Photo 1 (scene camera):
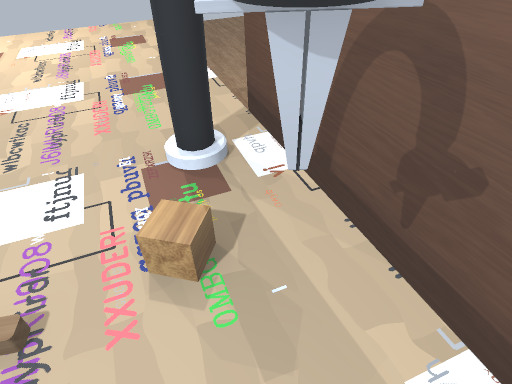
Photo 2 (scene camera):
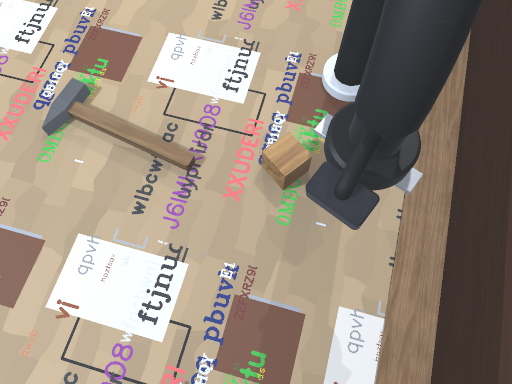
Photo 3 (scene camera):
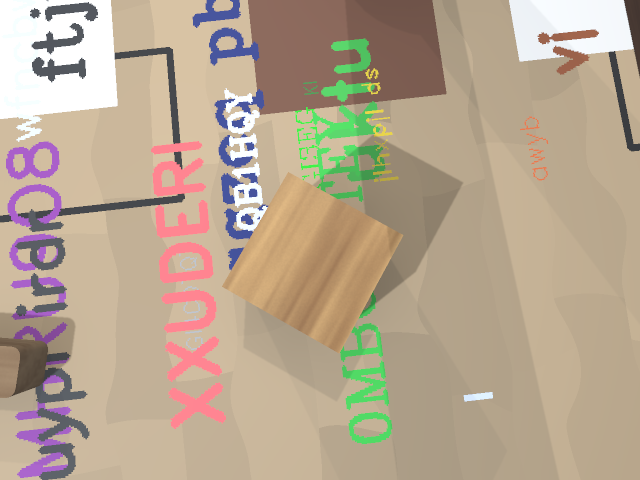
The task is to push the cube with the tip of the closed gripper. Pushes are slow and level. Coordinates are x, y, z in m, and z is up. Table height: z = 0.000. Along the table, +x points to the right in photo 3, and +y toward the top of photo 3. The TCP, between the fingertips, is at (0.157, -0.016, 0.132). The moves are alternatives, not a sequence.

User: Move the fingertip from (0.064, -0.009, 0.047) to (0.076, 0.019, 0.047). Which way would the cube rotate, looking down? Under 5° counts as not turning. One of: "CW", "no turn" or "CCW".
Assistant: CCW

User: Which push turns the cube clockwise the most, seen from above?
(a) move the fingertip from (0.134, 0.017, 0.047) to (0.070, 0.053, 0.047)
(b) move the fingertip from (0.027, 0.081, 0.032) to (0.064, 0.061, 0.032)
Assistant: (b)

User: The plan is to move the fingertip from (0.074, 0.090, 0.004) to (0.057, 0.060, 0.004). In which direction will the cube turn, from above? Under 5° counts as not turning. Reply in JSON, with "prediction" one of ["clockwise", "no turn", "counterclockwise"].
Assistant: {"prediction": "counterclockwise"}

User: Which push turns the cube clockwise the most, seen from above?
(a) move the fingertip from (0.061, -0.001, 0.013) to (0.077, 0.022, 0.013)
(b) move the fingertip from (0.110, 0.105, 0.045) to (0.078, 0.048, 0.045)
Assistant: (b)

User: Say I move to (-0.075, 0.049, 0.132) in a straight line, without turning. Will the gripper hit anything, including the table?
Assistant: No

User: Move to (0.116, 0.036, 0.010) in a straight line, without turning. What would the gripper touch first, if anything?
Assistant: Nothing

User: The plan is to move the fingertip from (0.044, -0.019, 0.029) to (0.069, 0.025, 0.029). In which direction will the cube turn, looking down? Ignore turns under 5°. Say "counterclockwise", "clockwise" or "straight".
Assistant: counterclockwise

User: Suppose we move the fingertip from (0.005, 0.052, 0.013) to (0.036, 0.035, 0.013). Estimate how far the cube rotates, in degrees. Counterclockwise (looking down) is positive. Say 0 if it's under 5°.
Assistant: 20
